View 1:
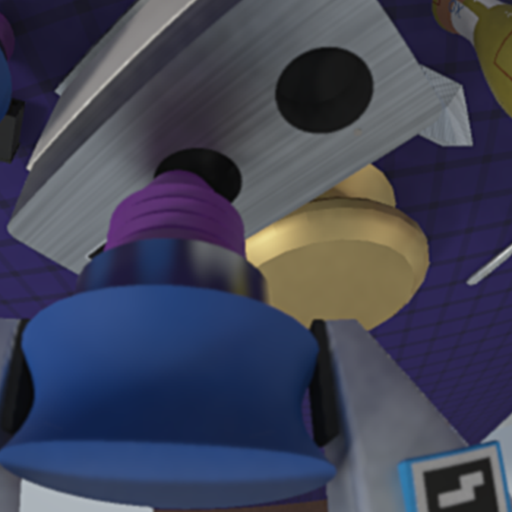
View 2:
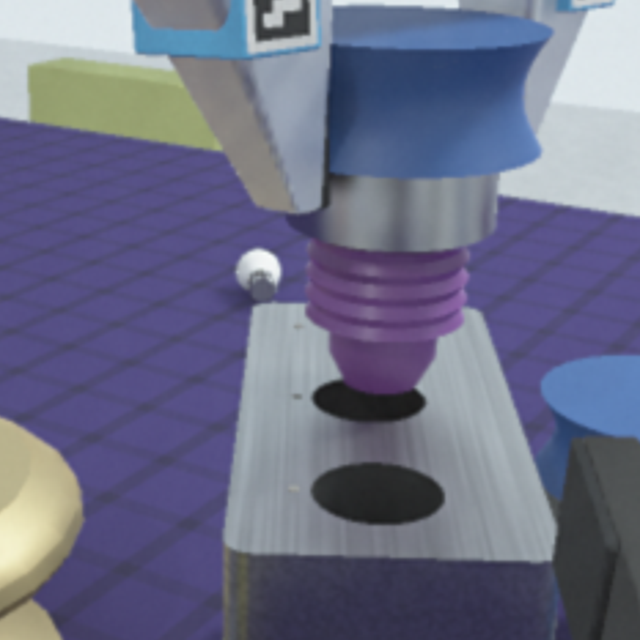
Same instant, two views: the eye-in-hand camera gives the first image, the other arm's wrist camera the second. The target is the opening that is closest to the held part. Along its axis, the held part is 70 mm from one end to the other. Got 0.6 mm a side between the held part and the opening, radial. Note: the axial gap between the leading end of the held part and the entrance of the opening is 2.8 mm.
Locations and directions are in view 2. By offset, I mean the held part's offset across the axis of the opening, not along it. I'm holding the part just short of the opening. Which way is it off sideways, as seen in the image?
Right.
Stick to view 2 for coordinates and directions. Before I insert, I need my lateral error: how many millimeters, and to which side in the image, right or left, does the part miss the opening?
2.2 mm, right
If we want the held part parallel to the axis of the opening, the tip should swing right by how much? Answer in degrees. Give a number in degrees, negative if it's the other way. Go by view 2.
0.5
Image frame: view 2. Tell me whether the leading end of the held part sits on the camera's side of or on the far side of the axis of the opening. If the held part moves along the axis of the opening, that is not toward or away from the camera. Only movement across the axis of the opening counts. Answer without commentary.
far side
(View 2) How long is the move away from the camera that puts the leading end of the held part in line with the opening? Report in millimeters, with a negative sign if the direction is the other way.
-4.3
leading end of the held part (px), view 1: (179, 194)
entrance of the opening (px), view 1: (197, 183)
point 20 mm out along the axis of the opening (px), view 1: (196, 243)
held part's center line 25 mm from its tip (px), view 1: (174, 273)
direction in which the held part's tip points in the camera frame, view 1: [-0.01, -0.71, 0.70]
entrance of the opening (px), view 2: (368, 399)
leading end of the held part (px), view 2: (380, 378)
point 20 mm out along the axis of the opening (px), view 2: (372, 303)
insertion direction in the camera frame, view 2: [-0.01, 0.94, 0.35]
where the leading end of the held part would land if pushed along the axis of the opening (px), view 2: (379, 390)
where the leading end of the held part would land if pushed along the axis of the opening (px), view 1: (179, 186)
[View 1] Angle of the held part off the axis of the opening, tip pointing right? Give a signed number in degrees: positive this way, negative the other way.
-0.1
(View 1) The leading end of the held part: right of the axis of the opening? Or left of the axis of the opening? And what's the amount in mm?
4.6 mm left
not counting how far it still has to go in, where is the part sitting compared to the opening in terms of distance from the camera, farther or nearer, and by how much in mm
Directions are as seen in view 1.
farther, 1.4 mm
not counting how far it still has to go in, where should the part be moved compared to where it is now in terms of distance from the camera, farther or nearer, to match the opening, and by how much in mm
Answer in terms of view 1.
nearer, 1.4 mm
